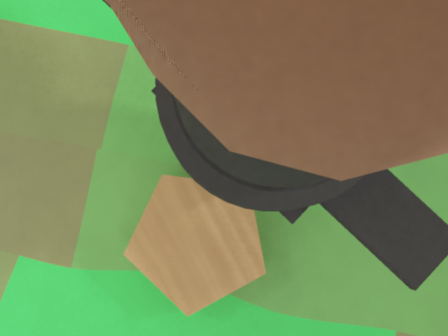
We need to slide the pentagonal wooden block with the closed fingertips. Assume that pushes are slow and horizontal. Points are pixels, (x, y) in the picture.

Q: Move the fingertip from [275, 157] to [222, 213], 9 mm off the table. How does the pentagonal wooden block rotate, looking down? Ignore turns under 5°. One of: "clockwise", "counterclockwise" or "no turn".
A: no turn
